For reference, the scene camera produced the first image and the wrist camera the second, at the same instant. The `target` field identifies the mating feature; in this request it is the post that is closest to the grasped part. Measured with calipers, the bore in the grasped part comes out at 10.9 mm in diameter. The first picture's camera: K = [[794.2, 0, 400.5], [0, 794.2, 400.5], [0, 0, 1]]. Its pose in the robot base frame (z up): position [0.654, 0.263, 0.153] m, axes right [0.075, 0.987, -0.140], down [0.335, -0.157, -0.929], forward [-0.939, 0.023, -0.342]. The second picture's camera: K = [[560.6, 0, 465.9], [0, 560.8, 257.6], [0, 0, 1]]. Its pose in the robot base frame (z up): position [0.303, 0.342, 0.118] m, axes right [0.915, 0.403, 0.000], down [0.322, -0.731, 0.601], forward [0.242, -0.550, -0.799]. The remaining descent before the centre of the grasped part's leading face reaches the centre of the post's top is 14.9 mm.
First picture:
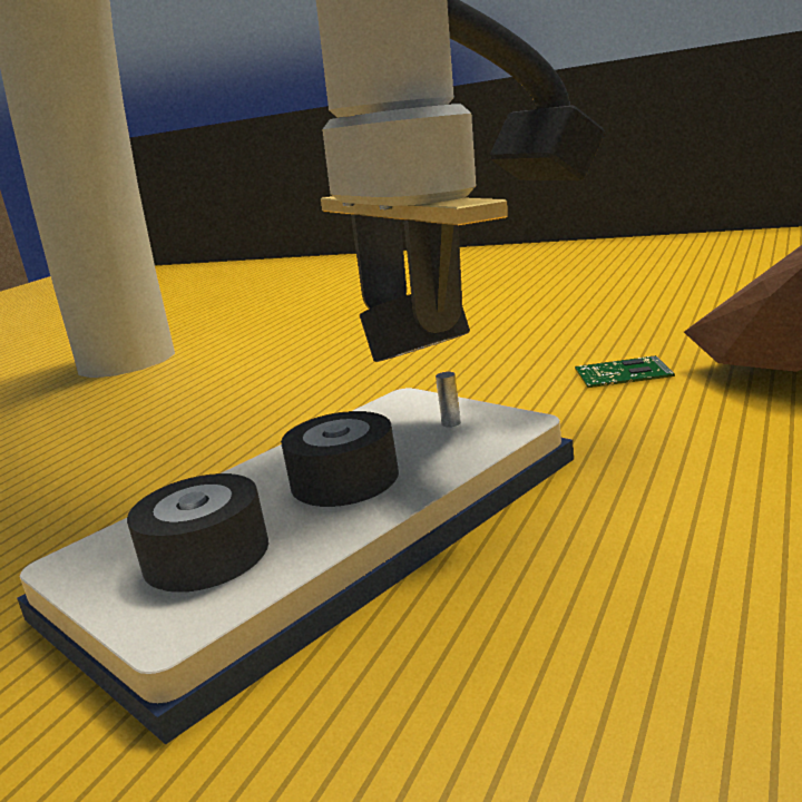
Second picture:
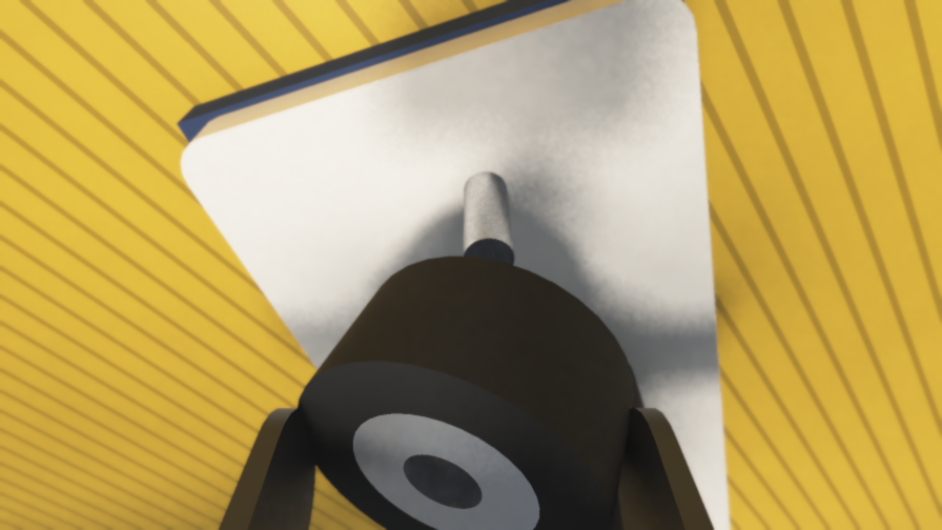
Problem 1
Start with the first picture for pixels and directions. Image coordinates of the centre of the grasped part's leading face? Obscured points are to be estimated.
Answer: (422, 347)
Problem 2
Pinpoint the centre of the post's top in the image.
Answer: (445, 374)
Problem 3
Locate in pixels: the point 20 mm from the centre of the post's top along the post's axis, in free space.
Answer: (439, 330)
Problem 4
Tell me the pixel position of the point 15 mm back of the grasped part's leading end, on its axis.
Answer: (411, 313)
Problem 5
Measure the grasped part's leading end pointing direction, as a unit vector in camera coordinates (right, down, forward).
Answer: [0.30, 0.95, 0.03]
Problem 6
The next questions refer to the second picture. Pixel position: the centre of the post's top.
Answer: (488, 259)
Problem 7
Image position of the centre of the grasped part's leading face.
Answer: (492, 365)
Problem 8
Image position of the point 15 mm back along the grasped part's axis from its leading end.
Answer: (458, 444)
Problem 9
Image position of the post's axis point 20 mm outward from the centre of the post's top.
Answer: (493, 346)
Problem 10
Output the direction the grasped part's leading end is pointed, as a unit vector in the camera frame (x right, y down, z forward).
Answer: [0.35, -0.57, 0.74]
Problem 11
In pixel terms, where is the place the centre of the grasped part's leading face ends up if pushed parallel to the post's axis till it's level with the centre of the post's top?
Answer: (489, 301)
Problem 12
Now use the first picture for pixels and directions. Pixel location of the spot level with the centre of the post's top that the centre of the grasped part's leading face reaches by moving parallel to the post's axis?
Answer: (426, 381)
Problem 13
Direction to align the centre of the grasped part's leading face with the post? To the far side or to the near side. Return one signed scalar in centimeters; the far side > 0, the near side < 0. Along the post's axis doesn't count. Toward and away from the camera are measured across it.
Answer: +0.48
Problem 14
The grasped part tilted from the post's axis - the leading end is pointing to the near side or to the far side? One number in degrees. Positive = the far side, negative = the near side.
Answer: -18
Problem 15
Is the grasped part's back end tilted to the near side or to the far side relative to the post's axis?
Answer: Far side
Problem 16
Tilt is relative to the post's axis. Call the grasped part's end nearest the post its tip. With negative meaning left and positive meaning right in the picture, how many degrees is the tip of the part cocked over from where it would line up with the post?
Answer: 10°
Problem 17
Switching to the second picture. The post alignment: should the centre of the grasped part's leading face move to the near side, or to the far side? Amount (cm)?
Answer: 0.94 cm to the near side
